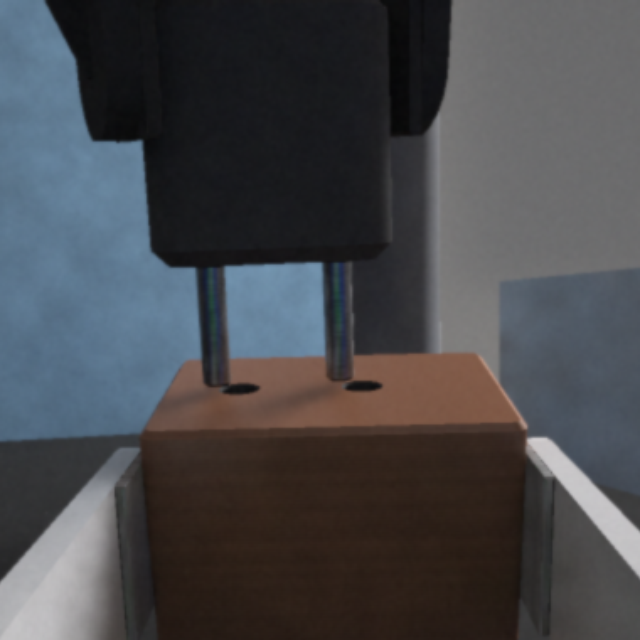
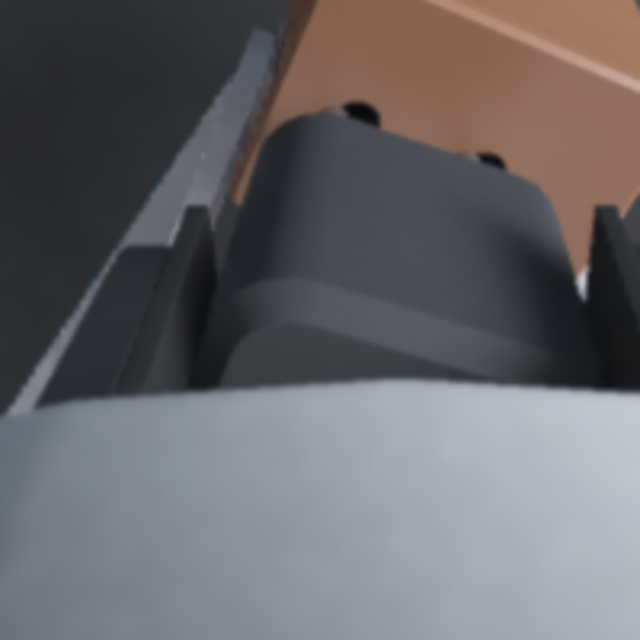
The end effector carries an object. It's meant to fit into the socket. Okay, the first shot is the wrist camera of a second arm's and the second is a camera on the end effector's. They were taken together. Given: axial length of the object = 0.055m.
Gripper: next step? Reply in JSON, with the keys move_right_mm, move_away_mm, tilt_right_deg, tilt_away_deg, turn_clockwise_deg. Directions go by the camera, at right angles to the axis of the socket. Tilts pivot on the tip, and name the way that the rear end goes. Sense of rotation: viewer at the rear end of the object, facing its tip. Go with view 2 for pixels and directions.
{"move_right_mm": 3.1, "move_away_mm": 1.3, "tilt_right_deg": -1, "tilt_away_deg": 5, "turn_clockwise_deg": 3}

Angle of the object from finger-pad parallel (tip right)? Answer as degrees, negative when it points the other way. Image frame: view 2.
0

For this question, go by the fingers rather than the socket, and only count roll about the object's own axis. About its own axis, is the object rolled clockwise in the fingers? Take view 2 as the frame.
yes
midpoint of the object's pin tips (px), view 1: (279, 382)
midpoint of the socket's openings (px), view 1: (300, 387)
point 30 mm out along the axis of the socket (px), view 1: (293, 189)
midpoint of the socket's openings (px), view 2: (421, 146)
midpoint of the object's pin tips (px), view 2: (399, 141)
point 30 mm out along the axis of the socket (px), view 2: (423, 287)
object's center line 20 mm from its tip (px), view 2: (400, 217)
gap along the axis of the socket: 0.9 mm
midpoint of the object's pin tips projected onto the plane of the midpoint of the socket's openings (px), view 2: (399, 138)
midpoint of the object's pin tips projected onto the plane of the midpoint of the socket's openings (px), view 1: (279, 388)
